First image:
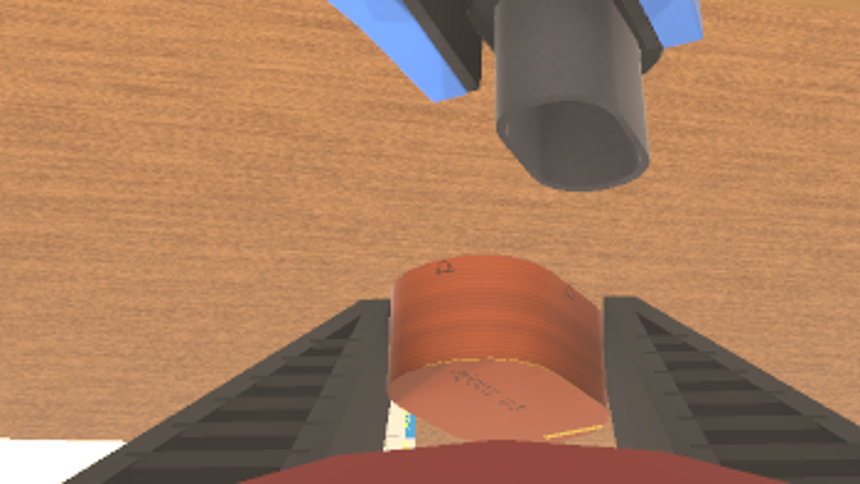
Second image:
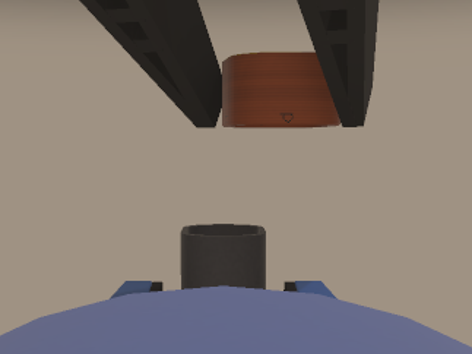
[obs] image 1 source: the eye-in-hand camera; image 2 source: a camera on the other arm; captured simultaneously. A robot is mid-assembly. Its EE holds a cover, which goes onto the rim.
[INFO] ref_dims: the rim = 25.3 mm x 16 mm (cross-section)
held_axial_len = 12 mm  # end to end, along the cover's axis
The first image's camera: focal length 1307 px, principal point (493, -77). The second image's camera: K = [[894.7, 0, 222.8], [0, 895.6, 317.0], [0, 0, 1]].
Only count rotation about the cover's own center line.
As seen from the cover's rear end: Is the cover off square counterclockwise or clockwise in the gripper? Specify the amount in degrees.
30° counterclockwise
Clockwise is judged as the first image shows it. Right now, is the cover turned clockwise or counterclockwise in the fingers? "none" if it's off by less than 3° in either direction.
counterclockwise
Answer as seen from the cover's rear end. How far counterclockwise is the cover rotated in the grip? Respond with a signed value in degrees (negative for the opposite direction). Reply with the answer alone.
30
